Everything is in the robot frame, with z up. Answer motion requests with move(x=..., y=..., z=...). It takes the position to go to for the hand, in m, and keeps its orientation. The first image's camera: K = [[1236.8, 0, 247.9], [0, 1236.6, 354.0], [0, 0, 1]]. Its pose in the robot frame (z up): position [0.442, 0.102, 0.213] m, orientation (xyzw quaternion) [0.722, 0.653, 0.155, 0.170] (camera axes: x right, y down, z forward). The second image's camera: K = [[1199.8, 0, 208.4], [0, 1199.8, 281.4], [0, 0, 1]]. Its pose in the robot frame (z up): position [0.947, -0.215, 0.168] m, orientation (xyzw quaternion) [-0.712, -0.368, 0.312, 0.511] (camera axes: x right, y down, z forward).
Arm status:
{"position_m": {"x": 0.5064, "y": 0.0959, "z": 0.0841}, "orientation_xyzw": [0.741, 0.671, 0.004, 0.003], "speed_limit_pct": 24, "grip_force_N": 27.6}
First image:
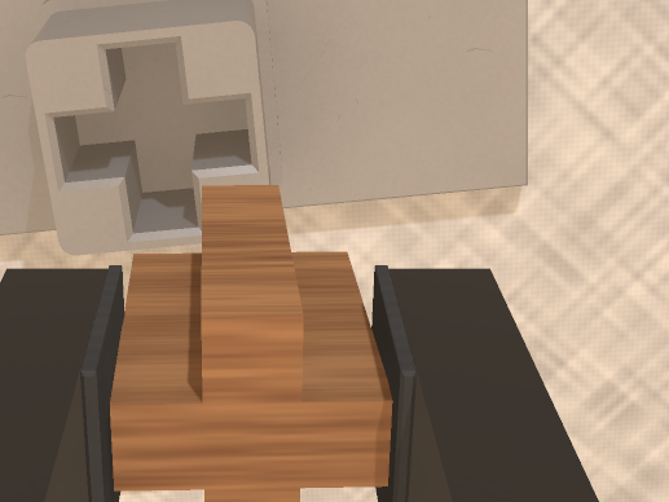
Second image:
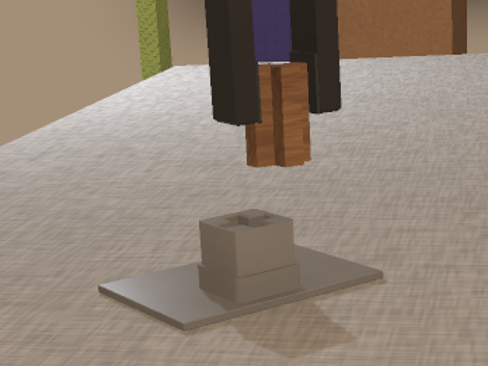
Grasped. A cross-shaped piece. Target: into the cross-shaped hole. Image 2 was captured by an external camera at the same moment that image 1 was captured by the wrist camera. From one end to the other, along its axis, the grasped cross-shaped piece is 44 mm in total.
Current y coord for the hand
0.0959

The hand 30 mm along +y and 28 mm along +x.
move(x=0.5344, y=0.1259, z=0.0841)

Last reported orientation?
[0.741, 0.671, 0.004, 0.003]
